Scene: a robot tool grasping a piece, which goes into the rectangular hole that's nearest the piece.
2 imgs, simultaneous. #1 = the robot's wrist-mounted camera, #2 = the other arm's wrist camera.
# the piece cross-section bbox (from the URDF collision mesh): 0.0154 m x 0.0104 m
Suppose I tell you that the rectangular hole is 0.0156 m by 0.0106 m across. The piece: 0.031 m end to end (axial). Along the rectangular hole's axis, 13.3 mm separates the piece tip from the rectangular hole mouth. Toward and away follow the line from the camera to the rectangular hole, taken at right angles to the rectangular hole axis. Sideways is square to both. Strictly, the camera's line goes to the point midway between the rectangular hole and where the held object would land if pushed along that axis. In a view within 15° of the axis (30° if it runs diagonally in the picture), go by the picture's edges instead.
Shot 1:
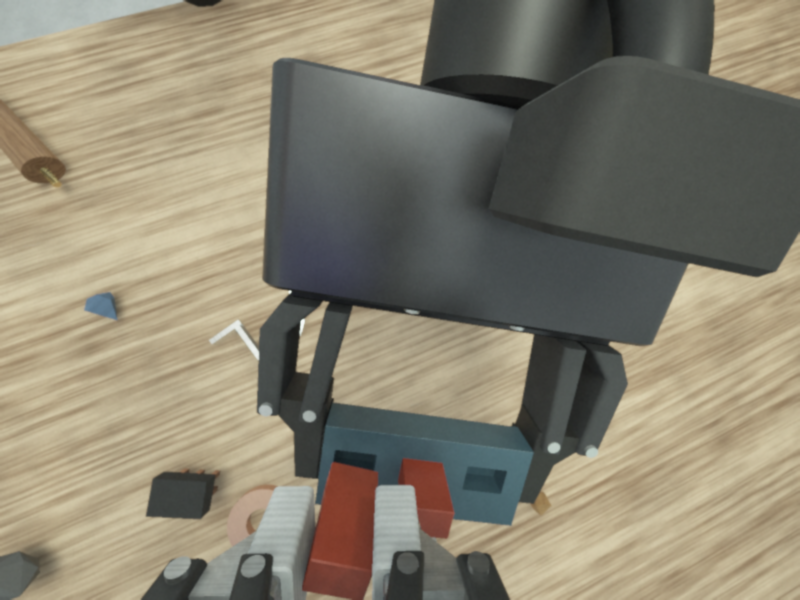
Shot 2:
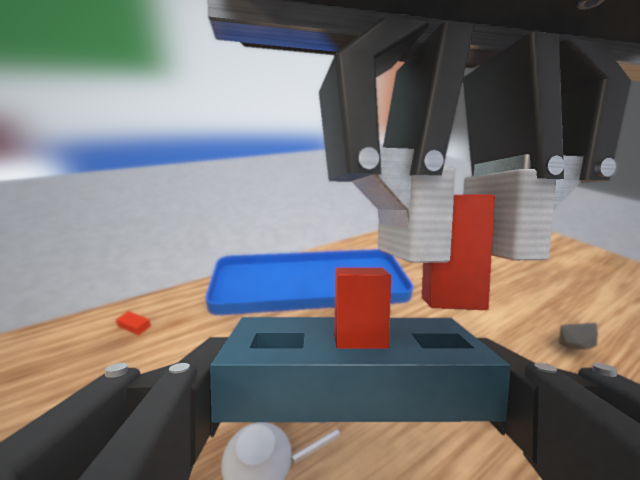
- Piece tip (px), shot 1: [351, 479]
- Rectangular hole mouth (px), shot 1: [354, 464]
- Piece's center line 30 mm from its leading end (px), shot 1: [337, 578]
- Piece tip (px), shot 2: [452, 304]
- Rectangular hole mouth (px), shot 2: [441, 340]
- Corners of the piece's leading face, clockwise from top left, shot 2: [421, 298], [473, 300], [489, 311], [430, 308]
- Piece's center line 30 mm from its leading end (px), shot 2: [457, 198]
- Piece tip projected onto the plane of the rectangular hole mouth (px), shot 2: [450, 348]
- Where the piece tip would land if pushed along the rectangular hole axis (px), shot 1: [355, 451]
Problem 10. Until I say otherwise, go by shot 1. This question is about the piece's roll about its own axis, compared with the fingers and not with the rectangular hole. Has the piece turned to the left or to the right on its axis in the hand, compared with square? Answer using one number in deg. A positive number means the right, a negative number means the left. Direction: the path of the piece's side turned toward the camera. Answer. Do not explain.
14.9
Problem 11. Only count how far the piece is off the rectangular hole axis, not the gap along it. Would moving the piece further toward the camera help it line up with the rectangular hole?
No
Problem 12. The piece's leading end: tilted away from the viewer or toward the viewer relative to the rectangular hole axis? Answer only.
Toward
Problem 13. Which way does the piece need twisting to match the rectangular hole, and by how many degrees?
Counterclockwise, 6.5°
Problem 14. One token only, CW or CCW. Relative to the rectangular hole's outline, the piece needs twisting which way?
CCW
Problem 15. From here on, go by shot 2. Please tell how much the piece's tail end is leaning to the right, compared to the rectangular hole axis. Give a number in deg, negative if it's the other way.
-0.7
